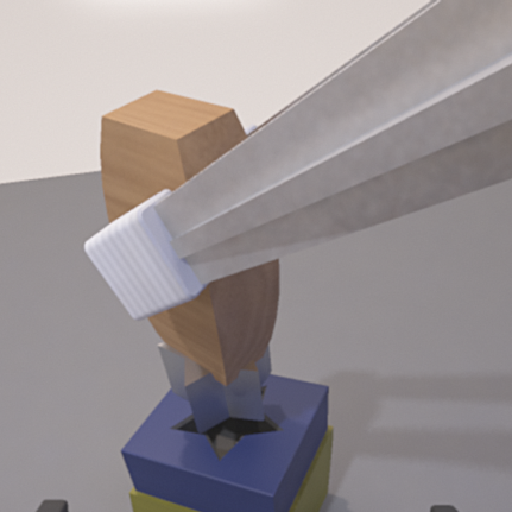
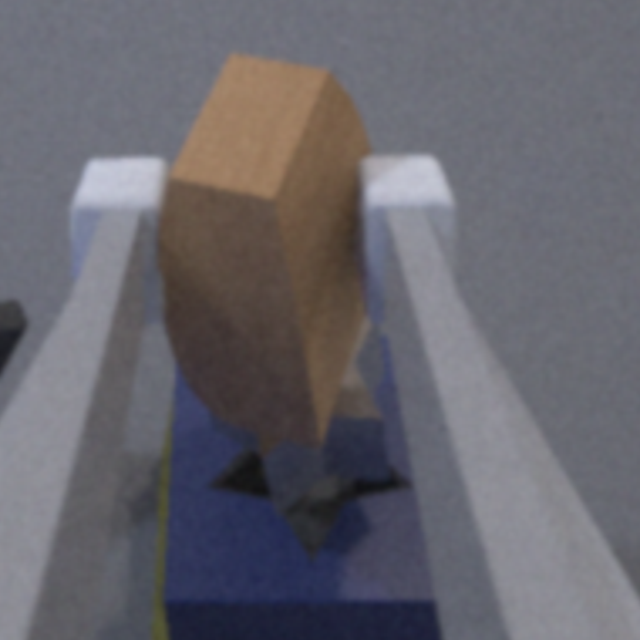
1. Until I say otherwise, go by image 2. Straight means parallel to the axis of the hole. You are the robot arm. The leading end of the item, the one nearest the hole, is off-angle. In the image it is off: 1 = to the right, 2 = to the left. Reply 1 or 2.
1
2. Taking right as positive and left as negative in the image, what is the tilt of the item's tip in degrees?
6°
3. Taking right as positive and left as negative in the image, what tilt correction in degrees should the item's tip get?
-6°
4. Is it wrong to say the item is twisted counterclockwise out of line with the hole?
Yes
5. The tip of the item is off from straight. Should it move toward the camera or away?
toward
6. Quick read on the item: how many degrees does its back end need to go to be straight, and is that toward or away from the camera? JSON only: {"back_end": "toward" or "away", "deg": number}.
{"back_end": "away", "deg": 2}
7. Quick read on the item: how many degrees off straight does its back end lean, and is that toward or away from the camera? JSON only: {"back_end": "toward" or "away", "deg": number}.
{"back_end": "toward", "deg": 2}
